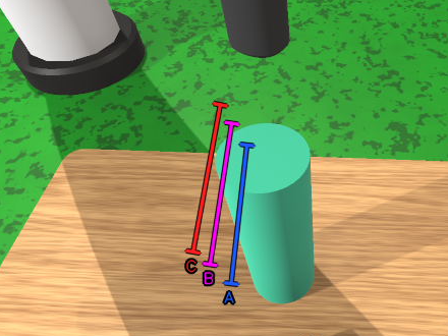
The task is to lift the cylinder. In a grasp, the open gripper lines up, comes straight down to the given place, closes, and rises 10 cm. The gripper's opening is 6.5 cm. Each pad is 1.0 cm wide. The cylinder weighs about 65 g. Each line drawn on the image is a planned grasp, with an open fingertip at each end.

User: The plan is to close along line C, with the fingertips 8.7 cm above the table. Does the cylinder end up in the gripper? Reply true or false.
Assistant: false
